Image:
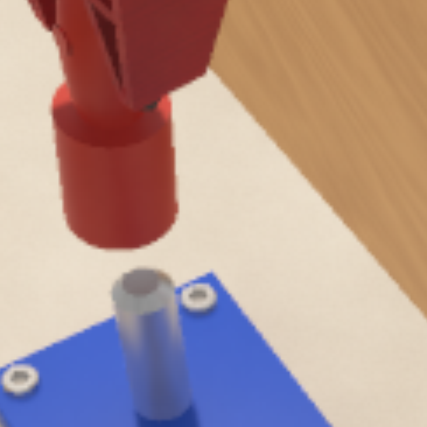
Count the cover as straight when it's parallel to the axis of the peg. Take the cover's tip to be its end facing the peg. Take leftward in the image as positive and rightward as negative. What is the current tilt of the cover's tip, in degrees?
4°

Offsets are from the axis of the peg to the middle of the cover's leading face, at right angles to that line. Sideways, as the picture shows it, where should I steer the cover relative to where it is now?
Further right

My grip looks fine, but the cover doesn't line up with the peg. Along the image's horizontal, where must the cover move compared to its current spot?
To the right of it.

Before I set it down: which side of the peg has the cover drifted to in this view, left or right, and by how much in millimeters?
Left, 1.0 millimeters

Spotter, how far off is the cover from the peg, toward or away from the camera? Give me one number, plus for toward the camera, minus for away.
-4.1 mm

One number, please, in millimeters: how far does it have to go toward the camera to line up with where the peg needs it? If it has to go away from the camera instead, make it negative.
+4.1 mm
